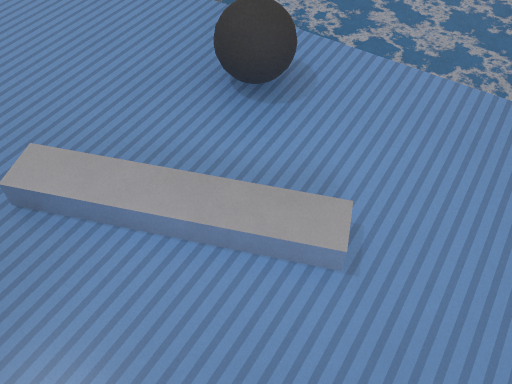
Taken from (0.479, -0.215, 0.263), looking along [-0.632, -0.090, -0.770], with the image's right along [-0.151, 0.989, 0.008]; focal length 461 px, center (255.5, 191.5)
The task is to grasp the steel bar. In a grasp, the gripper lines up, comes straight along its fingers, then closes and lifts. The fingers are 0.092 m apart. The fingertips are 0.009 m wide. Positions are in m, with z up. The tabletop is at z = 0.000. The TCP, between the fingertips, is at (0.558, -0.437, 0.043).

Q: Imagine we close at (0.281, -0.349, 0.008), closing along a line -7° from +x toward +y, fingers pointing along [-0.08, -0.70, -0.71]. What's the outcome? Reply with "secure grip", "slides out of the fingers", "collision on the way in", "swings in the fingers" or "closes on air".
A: swings in the fingers
